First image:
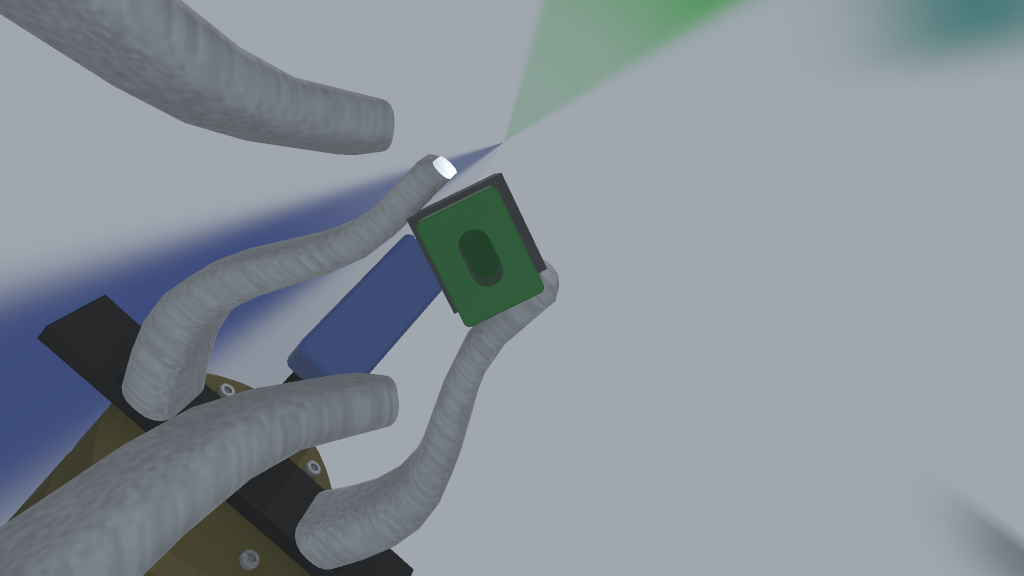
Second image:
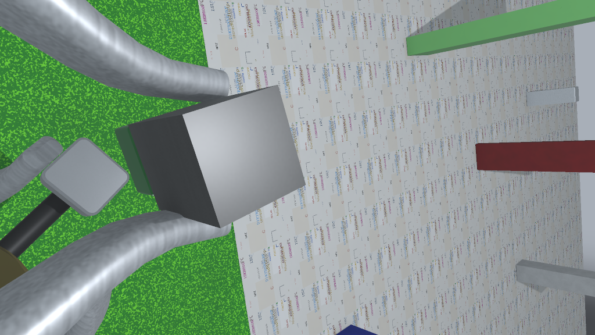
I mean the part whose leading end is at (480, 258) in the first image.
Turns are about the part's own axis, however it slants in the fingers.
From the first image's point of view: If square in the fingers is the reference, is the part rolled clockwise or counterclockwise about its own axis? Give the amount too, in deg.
clockwise, 19°
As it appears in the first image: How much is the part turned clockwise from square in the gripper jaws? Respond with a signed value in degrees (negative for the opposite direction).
19
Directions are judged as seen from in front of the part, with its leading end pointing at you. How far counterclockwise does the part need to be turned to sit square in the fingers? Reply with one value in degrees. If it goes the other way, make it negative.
19
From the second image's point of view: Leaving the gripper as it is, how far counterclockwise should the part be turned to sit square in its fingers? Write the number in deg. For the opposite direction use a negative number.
-19
